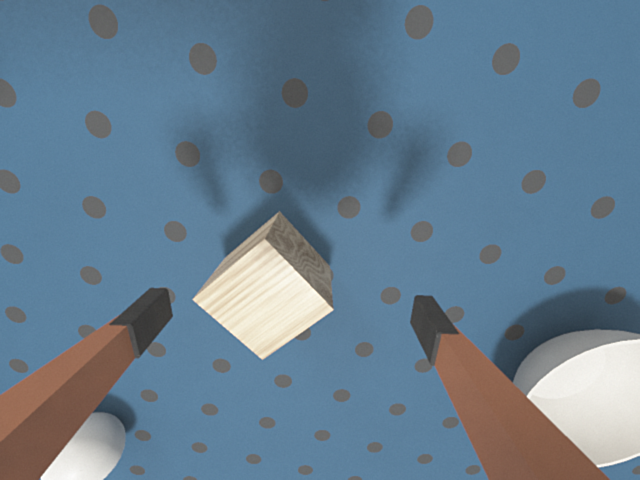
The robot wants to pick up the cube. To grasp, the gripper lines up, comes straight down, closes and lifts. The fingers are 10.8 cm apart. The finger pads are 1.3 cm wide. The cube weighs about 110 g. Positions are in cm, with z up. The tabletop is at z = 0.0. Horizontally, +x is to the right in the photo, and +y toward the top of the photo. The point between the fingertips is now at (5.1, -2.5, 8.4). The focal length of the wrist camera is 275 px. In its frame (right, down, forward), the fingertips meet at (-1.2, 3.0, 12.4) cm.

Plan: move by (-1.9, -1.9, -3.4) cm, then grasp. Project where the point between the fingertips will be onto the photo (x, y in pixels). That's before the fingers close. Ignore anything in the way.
(266, 299)

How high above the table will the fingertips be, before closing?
5.0 cm

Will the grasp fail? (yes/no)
no

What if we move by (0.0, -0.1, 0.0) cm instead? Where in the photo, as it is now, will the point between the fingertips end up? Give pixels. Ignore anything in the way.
(292, 308)

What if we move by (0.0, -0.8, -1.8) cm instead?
(295, 300)

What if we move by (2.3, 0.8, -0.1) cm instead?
(344, 289)

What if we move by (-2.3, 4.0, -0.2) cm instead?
(231, 219)
